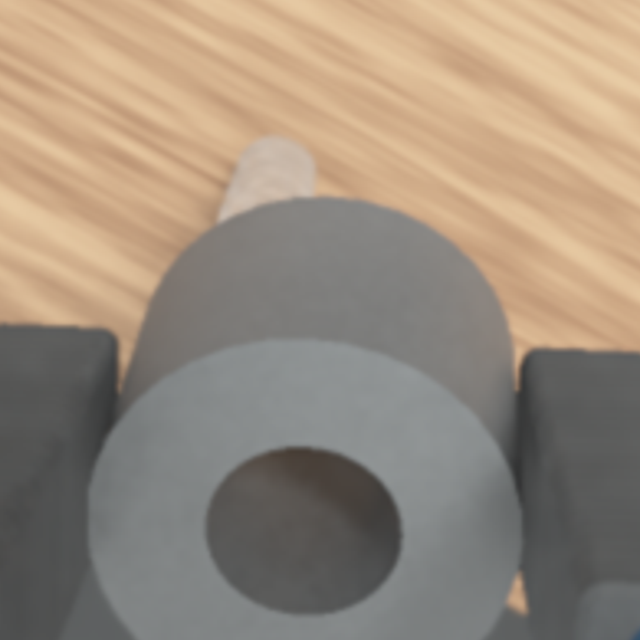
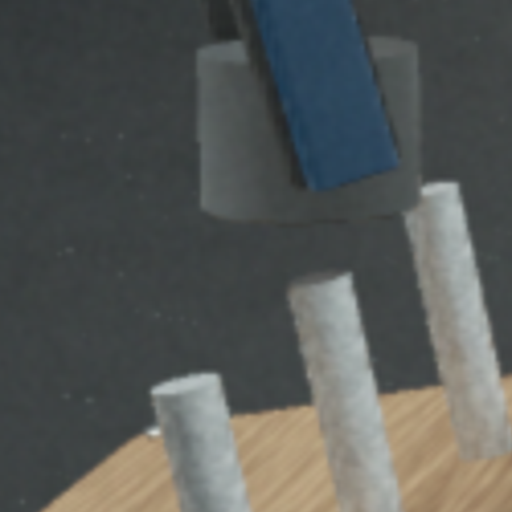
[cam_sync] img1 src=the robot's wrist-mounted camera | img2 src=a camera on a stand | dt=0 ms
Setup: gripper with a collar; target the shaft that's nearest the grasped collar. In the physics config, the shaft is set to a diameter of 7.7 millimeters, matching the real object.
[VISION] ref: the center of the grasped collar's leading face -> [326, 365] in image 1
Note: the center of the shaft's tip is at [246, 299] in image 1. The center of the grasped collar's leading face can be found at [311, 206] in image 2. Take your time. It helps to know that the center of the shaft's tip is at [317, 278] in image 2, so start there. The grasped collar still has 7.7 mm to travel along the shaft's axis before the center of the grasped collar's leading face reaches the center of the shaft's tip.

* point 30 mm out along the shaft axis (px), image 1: [207, 459]
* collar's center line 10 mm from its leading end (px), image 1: [315, 445]
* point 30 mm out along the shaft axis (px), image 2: [262, 39]
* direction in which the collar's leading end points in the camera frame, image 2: [0.03, 0.98, 0.21]
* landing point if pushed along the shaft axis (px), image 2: [325, 267]
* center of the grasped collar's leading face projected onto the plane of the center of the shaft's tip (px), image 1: [330, 329]
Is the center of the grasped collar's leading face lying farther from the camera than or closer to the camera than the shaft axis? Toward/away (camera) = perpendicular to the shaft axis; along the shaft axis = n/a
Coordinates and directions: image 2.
farther
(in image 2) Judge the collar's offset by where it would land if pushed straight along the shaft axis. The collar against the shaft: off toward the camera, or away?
away
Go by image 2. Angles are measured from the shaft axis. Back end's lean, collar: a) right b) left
a
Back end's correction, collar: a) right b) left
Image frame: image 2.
b
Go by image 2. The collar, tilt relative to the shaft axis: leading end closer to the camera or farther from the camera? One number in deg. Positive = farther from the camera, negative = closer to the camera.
0
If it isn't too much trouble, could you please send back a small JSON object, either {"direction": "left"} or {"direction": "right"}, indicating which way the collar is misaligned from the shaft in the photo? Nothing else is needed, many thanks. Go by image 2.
{"direction": "right"}
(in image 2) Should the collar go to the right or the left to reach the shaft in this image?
The left
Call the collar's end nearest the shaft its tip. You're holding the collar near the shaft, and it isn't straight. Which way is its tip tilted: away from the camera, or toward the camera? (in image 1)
toward
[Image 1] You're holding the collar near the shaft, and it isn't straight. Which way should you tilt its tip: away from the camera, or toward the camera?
away
